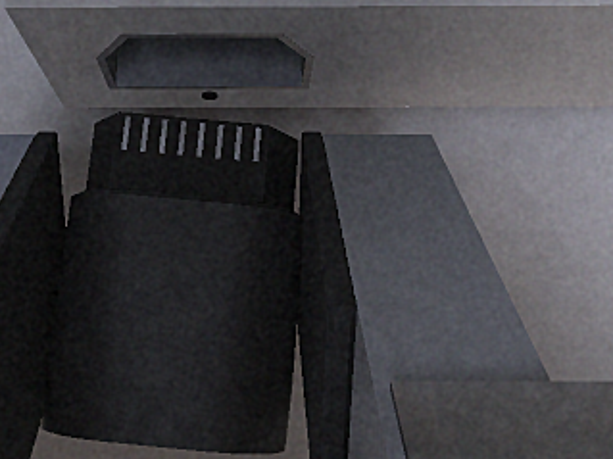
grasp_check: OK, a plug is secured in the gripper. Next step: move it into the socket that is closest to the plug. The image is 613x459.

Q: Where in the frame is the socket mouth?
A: x=205, y=63
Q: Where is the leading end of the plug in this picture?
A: x=197, y=133
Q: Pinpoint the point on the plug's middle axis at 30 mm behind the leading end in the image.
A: x=167, y=416
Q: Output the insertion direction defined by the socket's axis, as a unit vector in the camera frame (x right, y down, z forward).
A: [0.00, -0.95, 0.32]
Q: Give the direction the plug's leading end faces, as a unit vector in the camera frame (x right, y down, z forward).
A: [0.09, -0.97, 0.23]
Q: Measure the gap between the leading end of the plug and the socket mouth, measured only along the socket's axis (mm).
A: 9 mm
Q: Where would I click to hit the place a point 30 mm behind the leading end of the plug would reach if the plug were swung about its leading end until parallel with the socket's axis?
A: x=192, y=419
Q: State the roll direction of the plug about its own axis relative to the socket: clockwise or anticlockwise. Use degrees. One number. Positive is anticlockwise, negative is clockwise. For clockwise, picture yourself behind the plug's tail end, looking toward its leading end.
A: -1
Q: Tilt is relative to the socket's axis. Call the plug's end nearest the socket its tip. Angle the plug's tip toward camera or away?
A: away
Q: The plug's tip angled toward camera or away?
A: toward
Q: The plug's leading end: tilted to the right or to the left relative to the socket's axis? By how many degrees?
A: right, 5°
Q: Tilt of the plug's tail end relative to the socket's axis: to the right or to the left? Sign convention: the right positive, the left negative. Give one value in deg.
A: -5
